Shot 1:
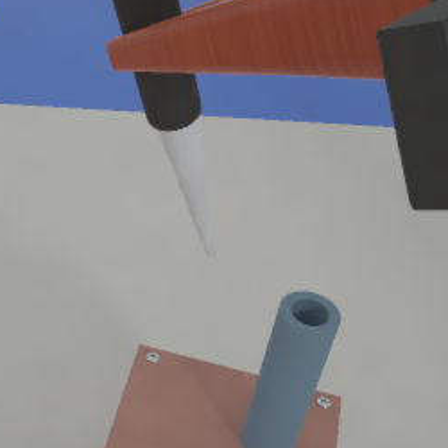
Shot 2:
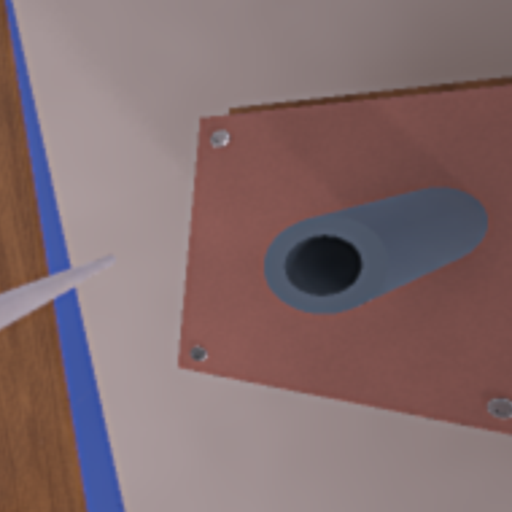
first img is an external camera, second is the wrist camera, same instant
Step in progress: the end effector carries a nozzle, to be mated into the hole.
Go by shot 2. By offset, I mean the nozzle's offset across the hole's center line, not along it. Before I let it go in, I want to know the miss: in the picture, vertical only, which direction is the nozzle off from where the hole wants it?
Up
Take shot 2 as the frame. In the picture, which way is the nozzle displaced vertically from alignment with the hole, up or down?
Up
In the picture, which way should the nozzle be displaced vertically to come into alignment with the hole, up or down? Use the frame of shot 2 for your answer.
Down
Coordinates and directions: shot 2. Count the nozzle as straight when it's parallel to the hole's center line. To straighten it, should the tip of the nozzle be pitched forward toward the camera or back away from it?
The tip should be pitched back away from the camera.
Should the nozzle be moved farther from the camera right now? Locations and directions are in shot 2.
No
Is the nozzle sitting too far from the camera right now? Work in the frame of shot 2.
Yes
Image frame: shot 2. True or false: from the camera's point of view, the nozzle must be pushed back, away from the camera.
False
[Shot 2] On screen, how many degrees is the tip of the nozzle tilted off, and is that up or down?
8.2°, up
